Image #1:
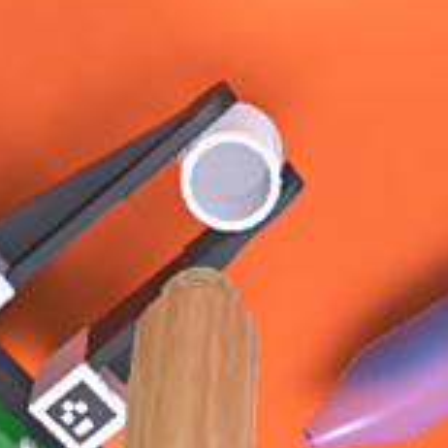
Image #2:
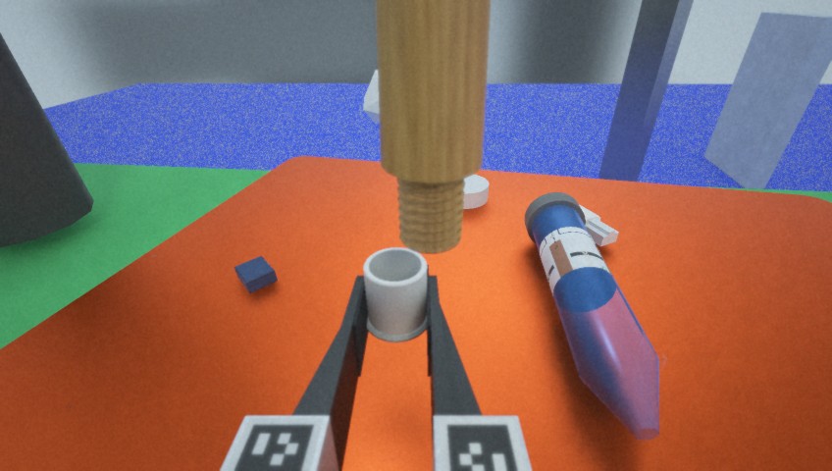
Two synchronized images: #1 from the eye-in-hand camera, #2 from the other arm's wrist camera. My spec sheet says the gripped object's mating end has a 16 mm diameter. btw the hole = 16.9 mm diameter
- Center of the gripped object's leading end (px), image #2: [430, 237]
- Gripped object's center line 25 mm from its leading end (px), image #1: [196, 355]
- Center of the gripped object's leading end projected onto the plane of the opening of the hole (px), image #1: [203, 268]
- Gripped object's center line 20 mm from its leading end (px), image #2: [431, 162]
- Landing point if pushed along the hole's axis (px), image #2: [429, 299]
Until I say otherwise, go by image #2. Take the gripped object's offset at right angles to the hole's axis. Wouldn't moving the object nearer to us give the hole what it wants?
No
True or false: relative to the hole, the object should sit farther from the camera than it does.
True
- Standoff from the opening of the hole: 21 mm
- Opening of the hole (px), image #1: [230, 182]
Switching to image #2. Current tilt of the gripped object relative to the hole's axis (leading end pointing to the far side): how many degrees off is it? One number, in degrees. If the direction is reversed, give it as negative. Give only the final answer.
0
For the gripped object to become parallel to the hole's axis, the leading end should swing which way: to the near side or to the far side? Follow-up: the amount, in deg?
0°
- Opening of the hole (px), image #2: [395, 264]
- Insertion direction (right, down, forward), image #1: [-0.02, -0.47, 0.88]
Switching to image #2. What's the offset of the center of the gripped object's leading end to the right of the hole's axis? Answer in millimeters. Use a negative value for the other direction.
10
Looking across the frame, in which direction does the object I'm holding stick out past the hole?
To the right.
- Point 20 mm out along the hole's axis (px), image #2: [392, 209]
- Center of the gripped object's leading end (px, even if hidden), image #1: [201, 303]
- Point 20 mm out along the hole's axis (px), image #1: [231, 211]
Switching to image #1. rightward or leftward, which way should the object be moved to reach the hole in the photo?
rightward
